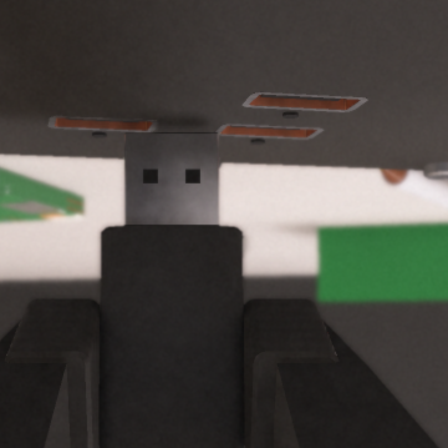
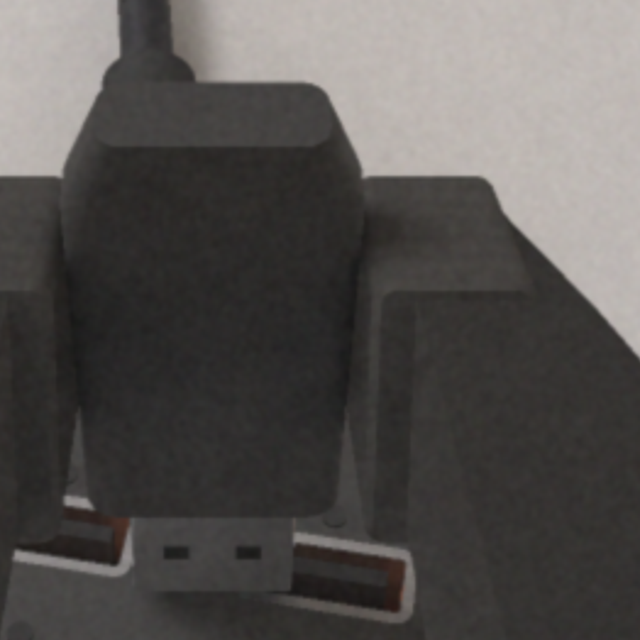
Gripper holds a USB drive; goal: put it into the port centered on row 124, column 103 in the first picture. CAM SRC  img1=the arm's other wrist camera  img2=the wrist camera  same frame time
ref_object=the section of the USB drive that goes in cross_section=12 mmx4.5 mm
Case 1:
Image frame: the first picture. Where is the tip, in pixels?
[171, 135]
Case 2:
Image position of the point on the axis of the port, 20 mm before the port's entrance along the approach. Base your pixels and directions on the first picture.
[102, 279]
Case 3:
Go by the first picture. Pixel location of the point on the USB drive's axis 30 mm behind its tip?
[171, 371]
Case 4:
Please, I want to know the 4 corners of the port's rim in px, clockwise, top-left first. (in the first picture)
[56, 117], [153, 121], [147, 130], [54, 126]
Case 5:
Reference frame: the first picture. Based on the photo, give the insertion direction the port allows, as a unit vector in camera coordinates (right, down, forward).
[0.00, -1.00, 0.08]
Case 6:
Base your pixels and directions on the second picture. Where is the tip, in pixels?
[212, 566]
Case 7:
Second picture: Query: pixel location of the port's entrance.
[325, 574]
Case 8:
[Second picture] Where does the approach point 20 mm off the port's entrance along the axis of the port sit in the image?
[338, 423]
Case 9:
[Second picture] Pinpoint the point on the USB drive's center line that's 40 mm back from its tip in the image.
[212, 218]
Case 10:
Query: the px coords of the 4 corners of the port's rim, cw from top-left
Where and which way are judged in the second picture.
[252, 535], [407, 560], [400, 614], [242, 588]
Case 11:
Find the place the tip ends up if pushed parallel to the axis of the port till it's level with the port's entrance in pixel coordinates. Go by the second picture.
[212, 577]
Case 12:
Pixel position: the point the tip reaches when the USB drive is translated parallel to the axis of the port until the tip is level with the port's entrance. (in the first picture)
[171, 123]
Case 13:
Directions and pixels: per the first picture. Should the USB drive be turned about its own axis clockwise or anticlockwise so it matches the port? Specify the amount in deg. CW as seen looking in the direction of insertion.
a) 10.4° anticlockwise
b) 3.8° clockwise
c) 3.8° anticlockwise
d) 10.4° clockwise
d
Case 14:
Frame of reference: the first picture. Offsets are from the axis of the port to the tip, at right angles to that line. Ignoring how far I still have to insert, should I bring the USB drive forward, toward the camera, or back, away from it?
I should bring it back.
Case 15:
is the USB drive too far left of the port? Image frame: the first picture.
no
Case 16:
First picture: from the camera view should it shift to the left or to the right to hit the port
to the left
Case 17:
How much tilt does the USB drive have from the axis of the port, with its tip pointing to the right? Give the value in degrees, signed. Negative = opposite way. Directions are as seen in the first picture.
0.0
